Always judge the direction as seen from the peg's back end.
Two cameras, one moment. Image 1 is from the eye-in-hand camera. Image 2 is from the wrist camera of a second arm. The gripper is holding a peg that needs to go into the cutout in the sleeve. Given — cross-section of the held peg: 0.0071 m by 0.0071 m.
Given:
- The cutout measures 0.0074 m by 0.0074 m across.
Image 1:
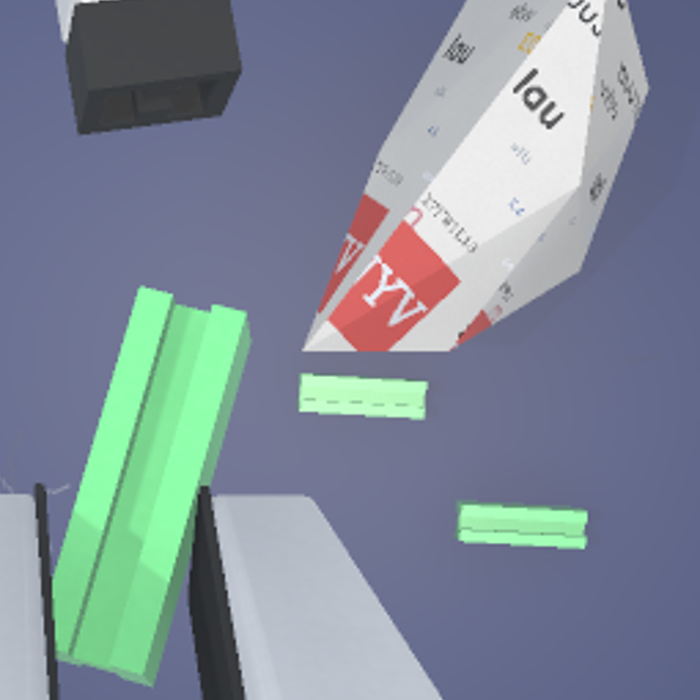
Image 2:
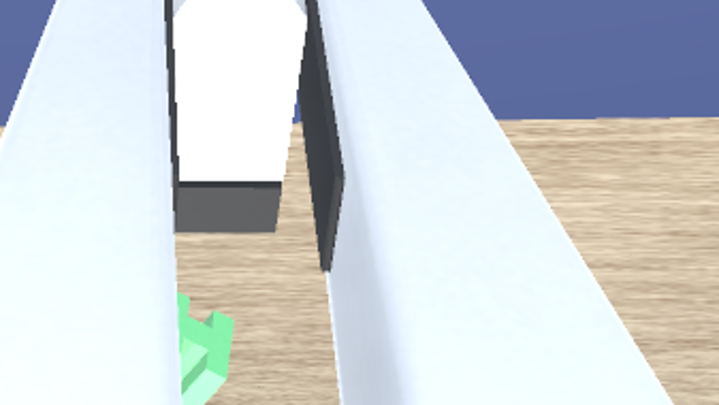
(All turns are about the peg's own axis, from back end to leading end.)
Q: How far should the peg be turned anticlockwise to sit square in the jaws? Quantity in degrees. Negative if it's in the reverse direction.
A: -11.5
